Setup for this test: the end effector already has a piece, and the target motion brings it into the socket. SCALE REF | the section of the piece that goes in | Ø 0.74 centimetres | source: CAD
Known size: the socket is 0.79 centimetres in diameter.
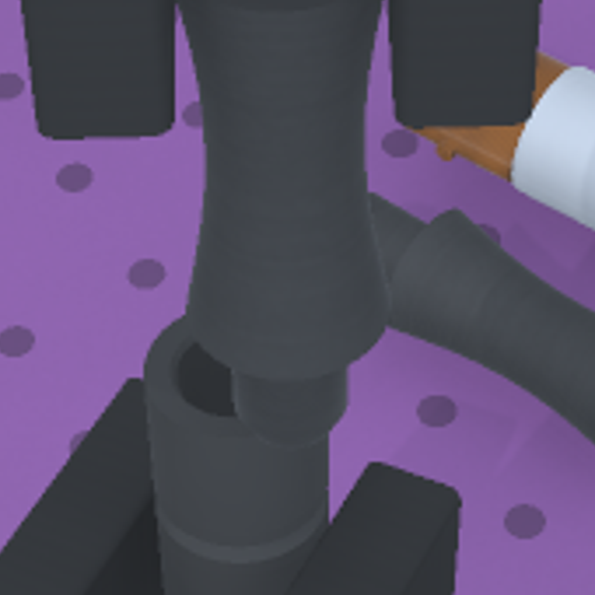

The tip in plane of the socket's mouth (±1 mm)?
yes
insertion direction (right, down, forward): [0.04, 0.59, 0.81]
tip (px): (291, 416)
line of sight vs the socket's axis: 43.4°
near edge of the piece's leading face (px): (292, 448)
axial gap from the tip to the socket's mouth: 0.2 mm
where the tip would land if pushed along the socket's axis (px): (291, 417)
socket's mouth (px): (235, 368)
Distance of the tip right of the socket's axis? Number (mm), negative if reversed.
3.5
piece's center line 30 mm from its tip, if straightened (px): (282, 47)
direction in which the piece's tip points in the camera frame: [0.04, 0.59, 0.81]
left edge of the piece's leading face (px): (247, 417)
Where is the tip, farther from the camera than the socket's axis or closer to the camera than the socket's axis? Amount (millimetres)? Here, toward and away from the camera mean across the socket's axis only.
closer, 4.5 mm
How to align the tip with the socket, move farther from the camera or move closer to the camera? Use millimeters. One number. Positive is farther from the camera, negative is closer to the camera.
4.5
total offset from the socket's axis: 5.7 mm
